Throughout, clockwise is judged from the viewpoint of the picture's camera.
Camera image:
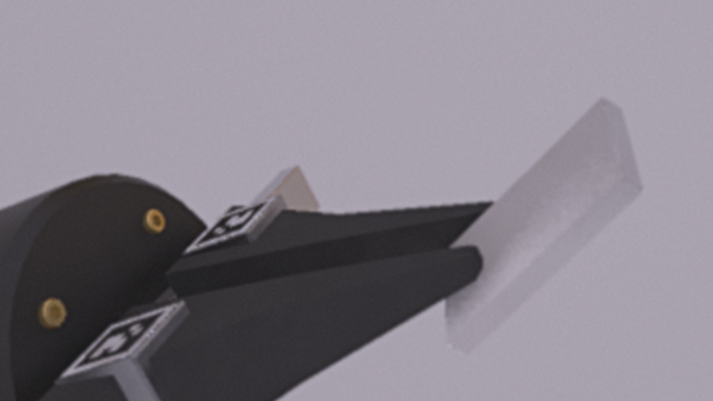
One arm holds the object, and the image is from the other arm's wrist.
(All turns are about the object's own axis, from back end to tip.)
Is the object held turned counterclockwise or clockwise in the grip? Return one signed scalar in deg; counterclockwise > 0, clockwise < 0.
20

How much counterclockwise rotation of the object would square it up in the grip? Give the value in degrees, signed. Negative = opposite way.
-20
